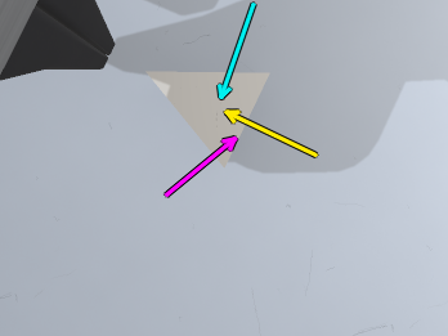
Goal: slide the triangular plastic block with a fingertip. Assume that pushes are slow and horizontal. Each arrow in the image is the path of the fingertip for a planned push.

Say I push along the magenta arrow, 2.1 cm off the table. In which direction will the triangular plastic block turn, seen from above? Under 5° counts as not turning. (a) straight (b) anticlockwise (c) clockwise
b
